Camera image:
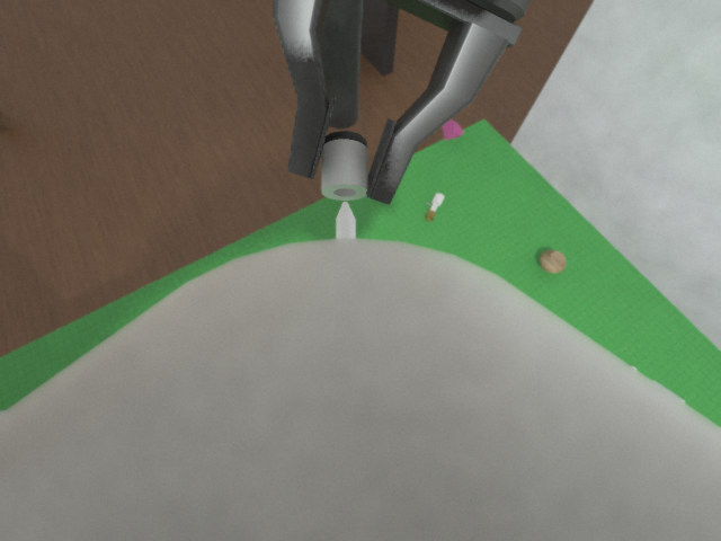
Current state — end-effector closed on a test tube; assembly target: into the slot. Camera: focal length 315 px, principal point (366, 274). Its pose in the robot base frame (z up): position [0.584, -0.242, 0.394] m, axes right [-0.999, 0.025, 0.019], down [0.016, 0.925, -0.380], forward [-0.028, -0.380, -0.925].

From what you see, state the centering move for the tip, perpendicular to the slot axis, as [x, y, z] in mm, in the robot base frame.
[0.2, -1.2, -3.9]
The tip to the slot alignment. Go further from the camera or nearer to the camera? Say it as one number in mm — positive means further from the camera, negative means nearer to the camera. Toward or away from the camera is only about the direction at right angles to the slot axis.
4.1
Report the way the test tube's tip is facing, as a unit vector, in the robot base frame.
[0.01, -0.96, 0.29]
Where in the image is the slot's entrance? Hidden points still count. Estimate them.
(345, 192)
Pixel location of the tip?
(345, 202)
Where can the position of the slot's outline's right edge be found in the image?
(356, 192)
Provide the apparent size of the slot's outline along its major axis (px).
23 px
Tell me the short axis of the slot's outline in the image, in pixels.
8 px
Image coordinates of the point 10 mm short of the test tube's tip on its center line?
(345, 224)
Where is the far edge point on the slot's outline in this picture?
(345, 196)
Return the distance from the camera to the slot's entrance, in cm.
14.8 cm
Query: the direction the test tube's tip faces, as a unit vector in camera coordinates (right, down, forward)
[-0.03, -0.99, 0.10]
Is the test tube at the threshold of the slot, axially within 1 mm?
no
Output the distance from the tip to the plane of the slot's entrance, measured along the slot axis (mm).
5.9 mm
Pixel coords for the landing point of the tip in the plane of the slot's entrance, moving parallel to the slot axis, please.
(345, 189)
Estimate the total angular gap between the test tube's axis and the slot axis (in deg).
1°
